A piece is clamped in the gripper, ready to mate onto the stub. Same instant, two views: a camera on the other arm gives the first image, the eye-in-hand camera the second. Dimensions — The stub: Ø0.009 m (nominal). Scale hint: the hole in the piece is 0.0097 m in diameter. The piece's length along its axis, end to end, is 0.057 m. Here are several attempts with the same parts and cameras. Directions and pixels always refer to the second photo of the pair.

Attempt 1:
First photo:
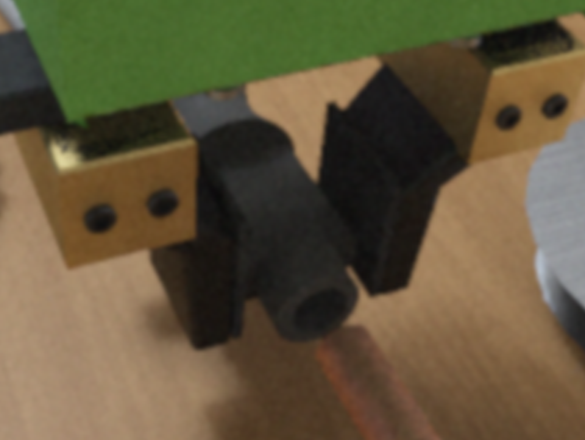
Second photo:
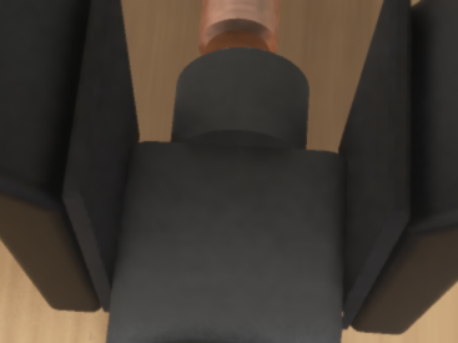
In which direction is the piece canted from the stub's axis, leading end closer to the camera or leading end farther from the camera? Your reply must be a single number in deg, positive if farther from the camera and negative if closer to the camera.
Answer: 0.0
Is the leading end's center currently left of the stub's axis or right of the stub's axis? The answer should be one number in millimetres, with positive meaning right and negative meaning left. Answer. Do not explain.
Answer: 1
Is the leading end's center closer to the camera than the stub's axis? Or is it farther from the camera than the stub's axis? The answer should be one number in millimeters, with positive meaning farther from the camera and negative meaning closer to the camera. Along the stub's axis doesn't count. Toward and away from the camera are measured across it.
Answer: -1
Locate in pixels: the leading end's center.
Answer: (242, 90)

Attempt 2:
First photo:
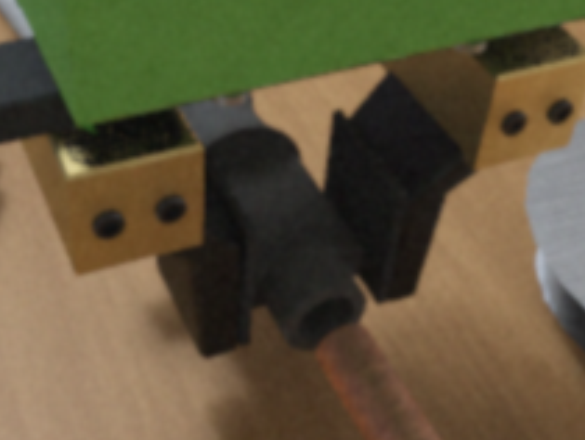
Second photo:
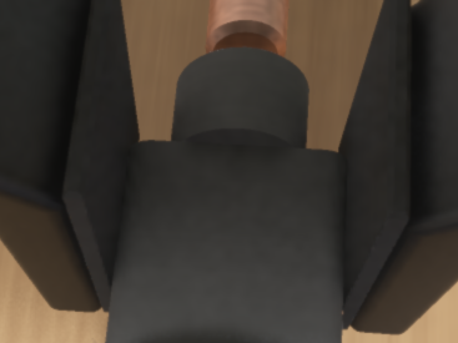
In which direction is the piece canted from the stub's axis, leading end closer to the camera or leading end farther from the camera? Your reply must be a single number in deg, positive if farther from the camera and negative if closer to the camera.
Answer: 0.0
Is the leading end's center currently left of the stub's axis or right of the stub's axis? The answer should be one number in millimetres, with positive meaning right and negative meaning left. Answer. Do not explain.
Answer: 0
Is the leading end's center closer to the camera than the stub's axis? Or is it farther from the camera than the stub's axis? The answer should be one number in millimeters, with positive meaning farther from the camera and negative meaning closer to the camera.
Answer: 0
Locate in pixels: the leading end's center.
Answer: (242, 91)

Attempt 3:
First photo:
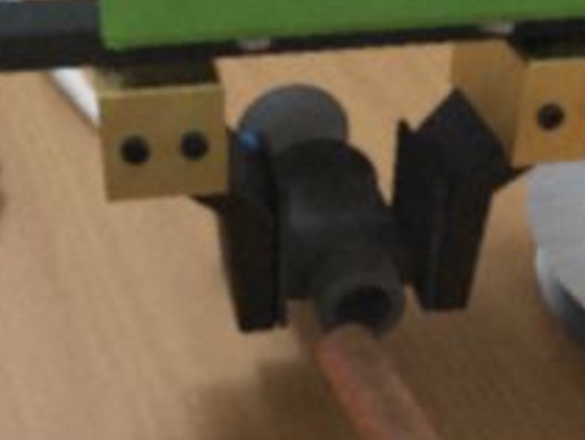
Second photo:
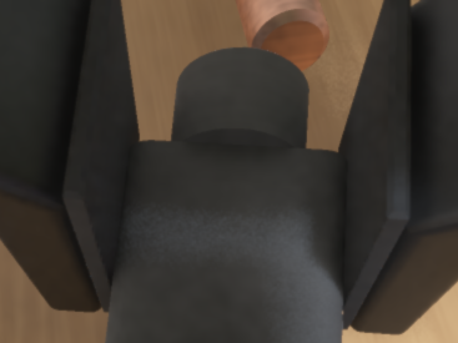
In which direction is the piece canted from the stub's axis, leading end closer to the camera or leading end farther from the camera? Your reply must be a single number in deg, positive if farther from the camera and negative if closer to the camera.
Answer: -6.0
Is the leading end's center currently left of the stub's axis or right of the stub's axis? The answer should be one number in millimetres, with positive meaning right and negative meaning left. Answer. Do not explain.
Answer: -6
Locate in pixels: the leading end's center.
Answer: (242, 91)

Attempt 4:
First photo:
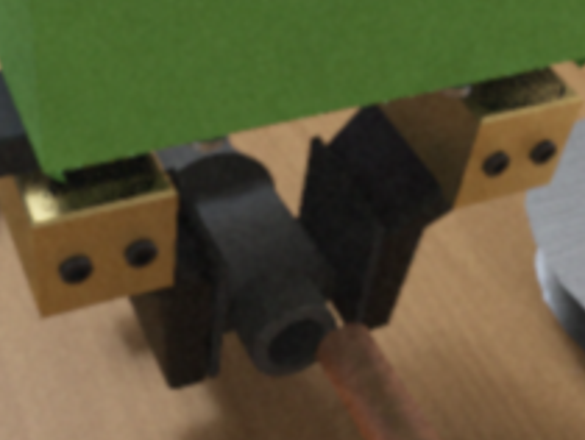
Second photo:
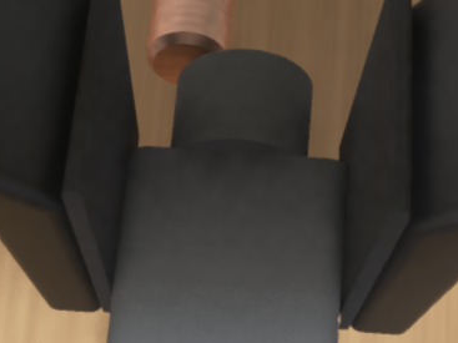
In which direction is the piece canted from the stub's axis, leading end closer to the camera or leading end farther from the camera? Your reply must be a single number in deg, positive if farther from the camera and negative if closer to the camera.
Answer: -4.1
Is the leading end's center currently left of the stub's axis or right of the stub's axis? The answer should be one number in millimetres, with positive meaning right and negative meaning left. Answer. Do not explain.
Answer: 6
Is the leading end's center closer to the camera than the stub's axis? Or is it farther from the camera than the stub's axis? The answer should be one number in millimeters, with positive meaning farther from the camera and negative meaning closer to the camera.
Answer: 0
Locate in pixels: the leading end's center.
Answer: (244, 87)

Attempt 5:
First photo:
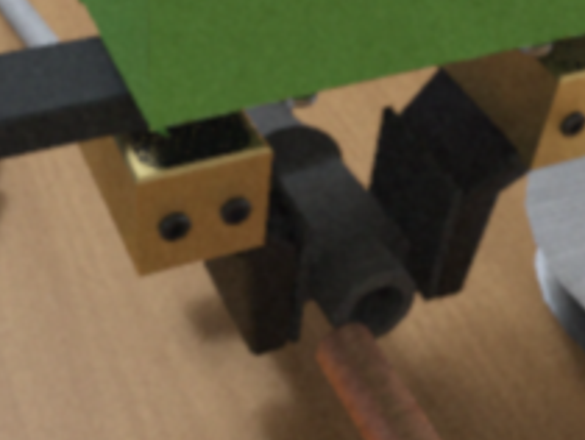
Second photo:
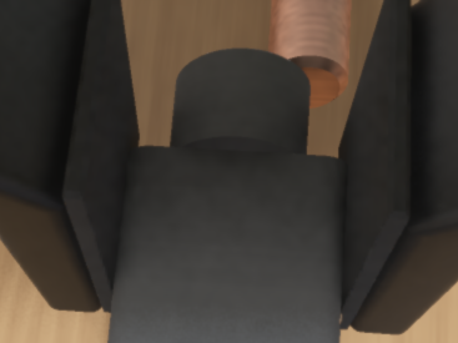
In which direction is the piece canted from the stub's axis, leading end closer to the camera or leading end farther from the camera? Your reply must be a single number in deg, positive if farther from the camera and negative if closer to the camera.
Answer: -4.0
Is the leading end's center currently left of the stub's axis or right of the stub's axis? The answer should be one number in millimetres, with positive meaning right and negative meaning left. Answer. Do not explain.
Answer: -7
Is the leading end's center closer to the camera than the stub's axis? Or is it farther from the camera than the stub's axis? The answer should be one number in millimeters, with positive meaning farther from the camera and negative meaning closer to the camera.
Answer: -3
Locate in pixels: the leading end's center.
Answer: (242, 87)

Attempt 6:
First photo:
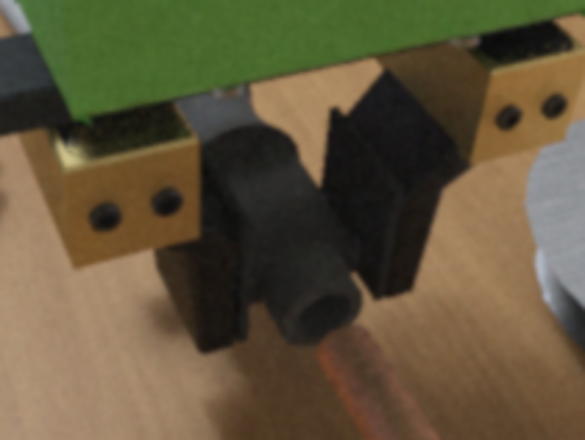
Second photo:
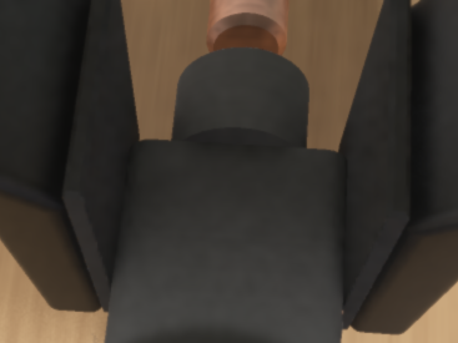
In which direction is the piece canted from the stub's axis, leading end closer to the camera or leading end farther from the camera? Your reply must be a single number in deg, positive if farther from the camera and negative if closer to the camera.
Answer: -0.1
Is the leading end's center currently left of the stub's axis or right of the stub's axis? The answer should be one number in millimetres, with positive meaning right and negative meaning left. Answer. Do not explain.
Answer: 0
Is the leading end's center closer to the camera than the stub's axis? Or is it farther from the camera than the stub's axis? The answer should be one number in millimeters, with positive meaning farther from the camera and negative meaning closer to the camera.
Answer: 0
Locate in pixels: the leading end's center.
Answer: (242, 91)
